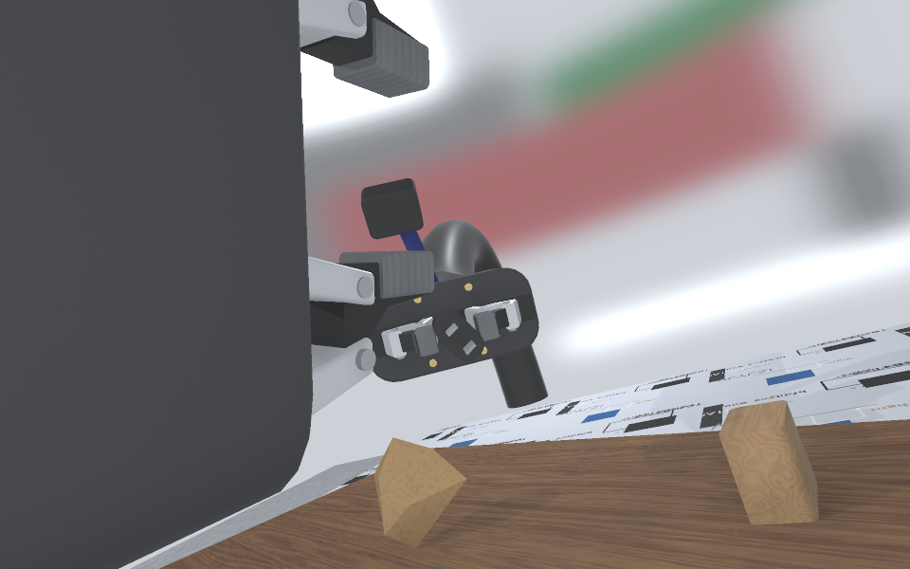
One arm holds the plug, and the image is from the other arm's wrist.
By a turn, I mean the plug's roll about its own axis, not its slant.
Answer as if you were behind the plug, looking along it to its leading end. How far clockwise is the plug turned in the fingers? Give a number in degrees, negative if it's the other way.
31.9
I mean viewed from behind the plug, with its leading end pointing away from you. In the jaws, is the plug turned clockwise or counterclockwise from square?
clockwise
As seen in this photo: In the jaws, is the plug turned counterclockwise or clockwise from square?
counterclockwise
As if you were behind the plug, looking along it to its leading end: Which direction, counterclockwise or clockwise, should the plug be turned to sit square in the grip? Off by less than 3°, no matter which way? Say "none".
counterclockwise
